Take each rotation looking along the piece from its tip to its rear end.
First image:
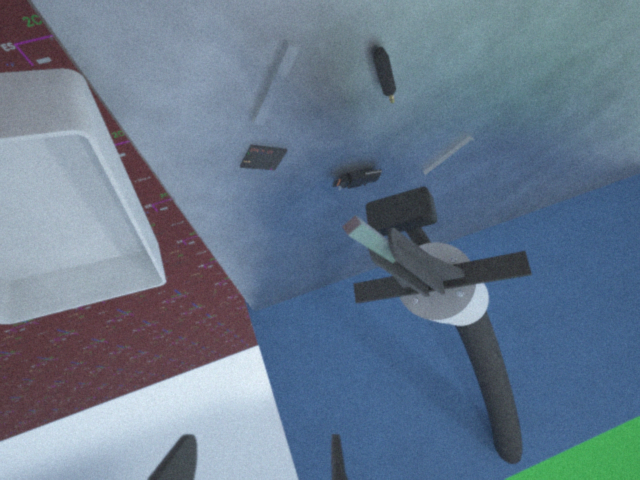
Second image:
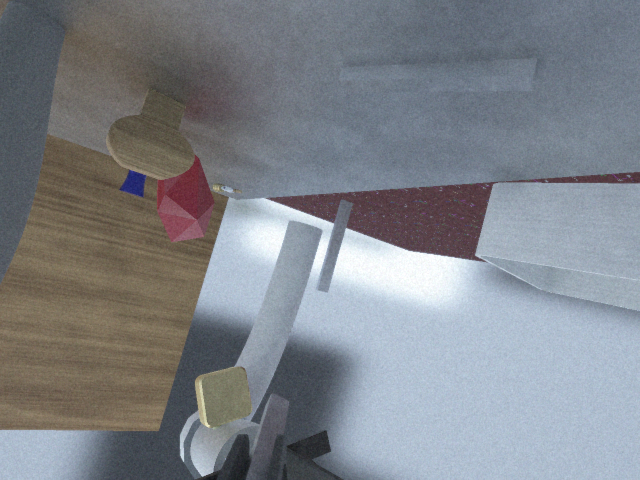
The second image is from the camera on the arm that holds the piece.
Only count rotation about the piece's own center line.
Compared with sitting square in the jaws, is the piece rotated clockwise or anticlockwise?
anticlockwise
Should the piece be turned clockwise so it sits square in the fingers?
yes
